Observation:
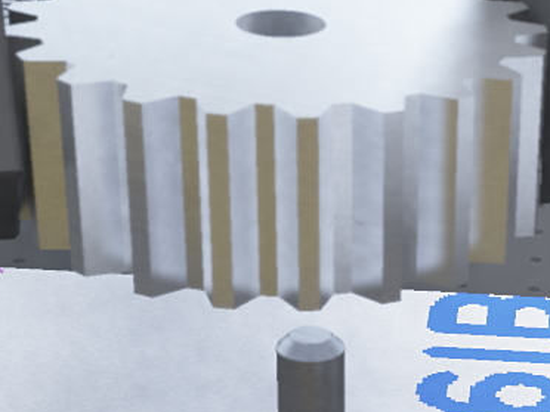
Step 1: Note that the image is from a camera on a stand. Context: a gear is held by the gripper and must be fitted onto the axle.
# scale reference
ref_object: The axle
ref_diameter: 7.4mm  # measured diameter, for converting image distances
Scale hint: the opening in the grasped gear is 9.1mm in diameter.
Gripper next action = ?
Move the gear 2.5 mm to the right and 1.2 mm nearer to the camera. Then slide it straight on.
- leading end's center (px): (284, 201)
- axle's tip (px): (310, 334)
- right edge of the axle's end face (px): (331, 334)
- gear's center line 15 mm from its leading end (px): (281, 62)
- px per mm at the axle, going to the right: 9.4
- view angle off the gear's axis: 68 degrees
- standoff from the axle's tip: 14.8 mm
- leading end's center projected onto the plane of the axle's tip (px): (287, 329)
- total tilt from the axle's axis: 0 degrees
